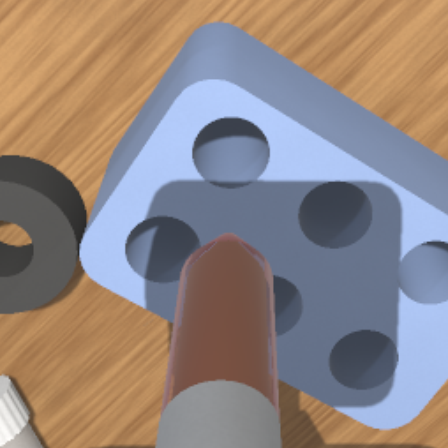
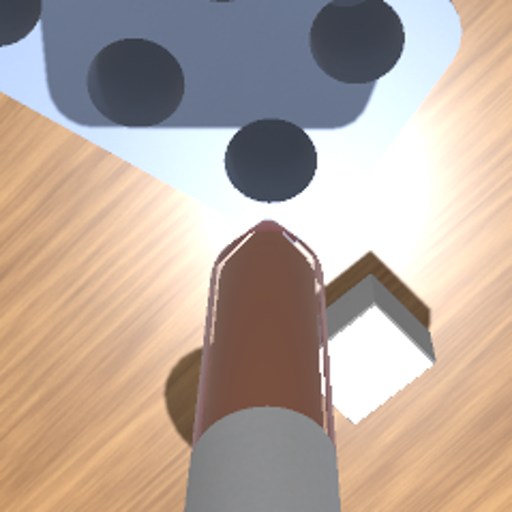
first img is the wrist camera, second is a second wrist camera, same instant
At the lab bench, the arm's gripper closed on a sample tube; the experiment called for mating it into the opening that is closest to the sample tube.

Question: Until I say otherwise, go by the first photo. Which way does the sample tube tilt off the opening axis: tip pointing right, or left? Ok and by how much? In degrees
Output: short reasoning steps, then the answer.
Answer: Tip at (228, 242)
50 mm back along its center line: (221, 401)
If it were straight, that would be at (224, 402)
The difference has a component of 3.6 px left
At about 6.74 px/mm, that's 3.6 / 6.74 = 0.5 mm
Its tail end leans asin(0.5 / 50) = 1° that way, so its tip points right
Answer: 1° right

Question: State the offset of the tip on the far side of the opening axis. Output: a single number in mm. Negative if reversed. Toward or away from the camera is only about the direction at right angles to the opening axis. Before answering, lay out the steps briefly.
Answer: The first photo: tip at (228, 242), opening at (231, 153)
The second photo: tip at (268, 230), opening at (271, 161)
Let g be the gap along the axis, d the offset away from the first photo's camera, and s the offset to the right in the first photo
s ≈ -0.1 mm
In the first photo it looks 17.9 mm out along the axis: 0.39 g + 0.92 d = 17.9
In the second photo it looks 11.5 mm out along the axis: 0.43 g - 0.9 d + 0.02 s = 11.5
Solving: g = 35.8 mm, d = 4.3 mm
Answer: 4.3

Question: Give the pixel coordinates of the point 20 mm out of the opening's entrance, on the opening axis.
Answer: (230, 188)

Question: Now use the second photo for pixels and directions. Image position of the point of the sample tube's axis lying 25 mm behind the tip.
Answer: (266, 315)

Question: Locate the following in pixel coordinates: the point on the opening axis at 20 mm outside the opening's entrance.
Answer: (269, 208)

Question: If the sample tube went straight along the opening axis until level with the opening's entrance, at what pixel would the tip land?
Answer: (271, 141)

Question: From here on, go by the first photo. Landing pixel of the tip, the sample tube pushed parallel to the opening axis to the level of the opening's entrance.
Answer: (230, 169)
